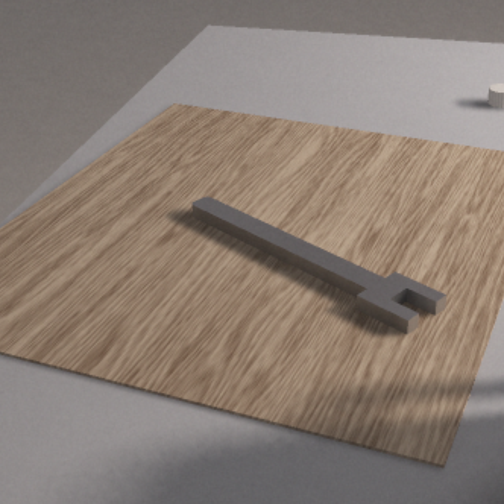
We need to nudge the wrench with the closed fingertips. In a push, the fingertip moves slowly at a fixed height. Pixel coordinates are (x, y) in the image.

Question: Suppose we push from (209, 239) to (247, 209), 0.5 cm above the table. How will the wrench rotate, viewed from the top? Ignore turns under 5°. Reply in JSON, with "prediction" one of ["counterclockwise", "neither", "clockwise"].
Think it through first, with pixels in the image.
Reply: In the image, it goes mostly right.
The center of mass is at (312, 259).
The push's line passes above the center of mass.
Pushing right, above the center of mass, turns it clockwise.
Answer: {"prediction": "clockwise"}
